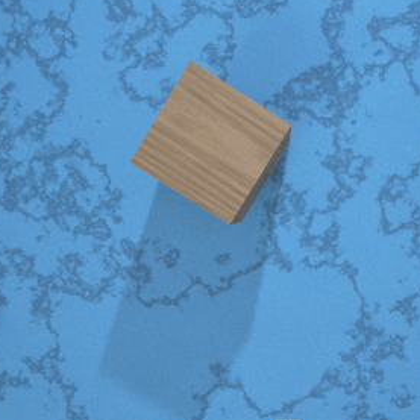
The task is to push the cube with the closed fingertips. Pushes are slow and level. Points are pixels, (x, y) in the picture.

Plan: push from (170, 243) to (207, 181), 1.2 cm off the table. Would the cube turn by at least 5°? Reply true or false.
false
